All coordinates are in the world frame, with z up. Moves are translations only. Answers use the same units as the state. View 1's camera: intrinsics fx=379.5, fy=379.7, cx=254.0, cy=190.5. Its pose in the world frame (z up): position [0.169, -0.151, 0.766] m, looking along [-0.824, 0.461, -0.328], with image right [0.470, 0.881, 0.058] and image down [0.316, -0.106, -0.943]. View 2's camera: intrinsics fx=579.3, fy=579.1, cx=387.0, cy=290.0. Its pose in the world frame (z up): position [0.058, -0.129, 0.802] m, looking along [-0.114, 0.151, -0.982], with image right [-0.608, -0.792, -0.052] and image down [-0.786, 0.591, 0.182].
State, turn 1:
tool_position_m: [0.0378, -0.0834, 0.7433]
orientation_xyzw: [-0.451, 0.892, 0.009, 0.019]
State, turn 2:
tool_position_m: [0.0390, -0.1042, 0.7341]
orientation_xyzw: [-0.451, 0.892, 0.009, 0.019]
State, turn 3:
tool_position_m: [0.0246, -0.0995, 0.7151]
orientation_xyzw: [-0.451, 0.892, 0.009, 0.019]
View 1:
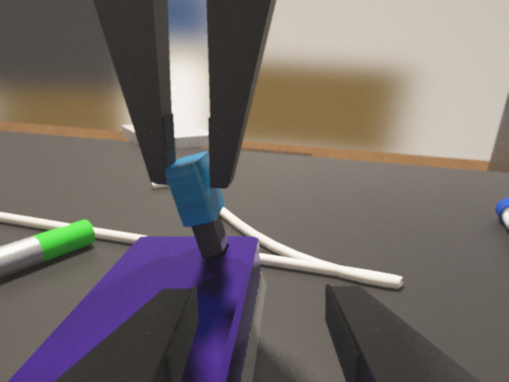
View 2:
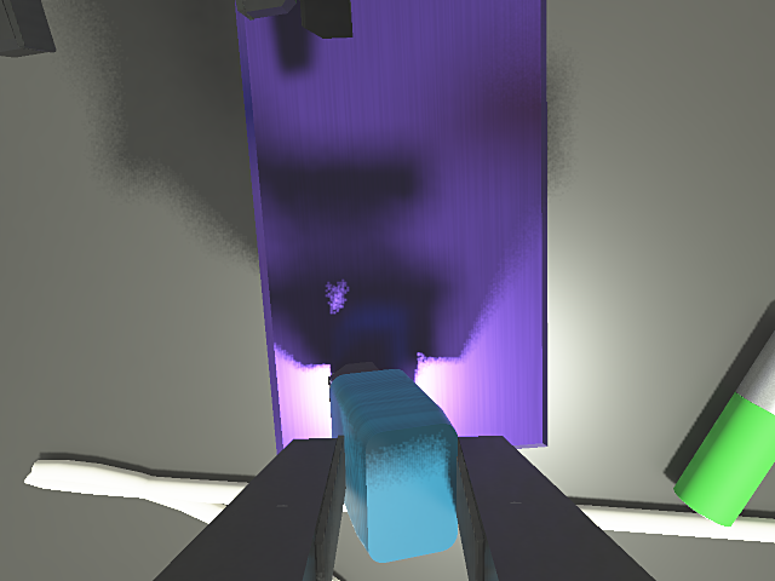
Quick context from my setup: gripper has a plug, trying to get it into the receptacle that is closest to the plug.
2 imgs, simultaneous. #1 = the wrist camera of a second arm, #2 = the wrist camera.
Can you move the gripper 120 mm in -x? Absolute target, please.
[-0.0954, -0.0995, 0.7151]

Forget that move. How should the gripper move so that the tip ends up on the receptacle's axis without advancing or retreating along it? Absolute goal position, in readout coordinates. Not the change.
[0.0239, -0.0991, 0.7151]
